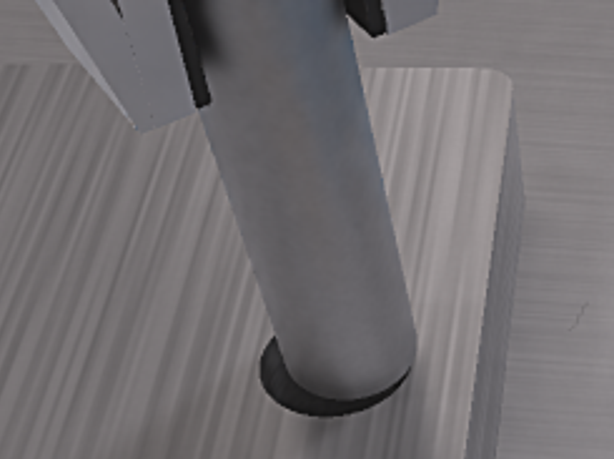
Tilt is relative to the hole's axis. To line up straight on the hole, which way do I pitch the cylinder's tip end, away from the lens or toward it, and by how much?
Toward the lens, 6°

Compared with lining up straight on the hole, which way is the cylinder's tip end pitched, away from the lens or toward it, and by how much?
Away from the lens, 6°

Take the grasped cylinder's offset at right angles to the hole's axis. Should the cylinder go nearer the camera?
Yes

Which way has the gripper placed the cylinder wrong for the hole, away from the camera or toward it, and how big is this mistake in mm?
Away from the camera, 1 mm.

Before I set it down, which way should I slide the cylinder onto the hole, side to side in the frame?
Left

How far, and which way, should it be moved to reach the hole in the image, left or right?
2 mm left
